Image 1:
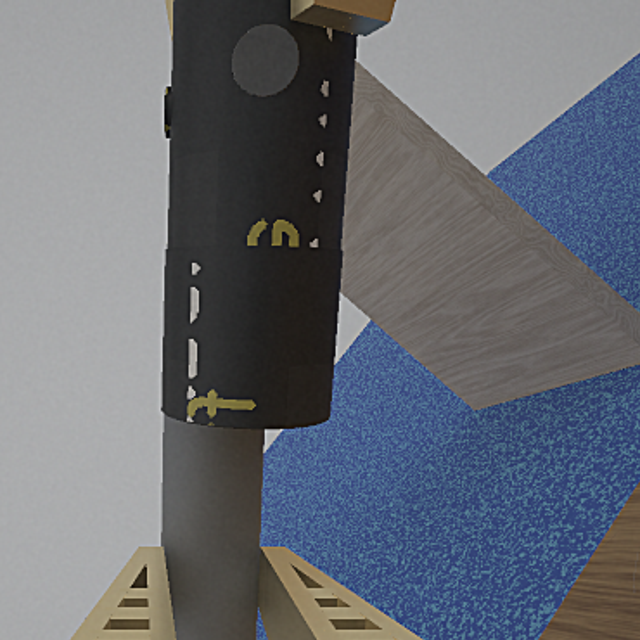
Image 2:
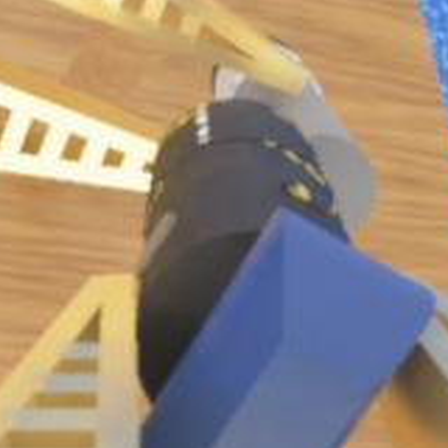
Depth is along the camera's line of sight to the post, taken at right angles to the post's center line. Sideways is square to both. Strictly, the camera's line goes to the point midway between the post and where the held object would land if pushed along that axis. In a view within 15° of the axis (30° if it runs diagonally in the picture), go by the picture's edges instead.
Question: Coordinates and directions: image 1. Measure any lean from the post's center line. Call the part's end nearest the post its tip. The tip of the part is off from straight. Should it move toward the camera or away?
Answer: toward
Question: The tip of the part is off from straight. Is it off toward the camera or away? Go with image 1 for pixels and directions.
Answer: away
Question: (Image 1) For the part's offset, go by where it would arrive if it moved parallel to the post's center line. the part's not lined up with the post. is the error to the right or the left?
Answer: to the right
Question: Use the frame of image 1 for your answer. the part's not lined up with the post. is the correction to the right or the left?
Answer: to the left
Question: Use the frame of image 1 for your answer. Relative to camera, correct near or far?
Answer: Far
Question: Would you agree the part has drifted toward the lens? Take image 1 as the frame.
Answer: Yes
